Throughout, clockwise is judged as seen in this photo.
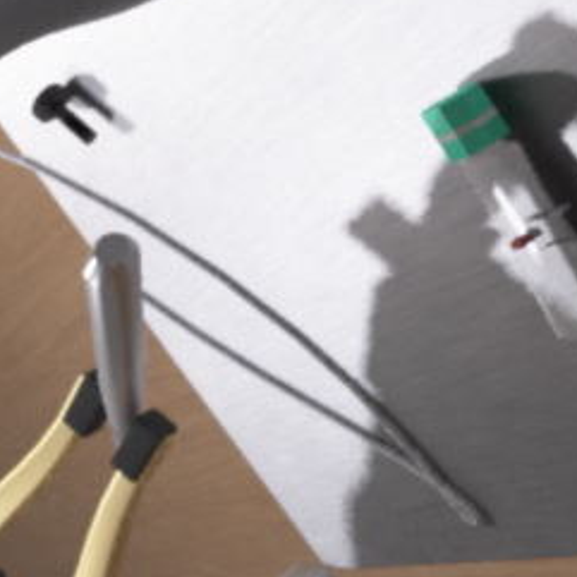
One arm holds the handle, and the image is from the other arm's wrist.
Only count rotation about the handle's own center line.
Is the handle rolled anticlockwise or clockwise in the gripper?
anticlockwise
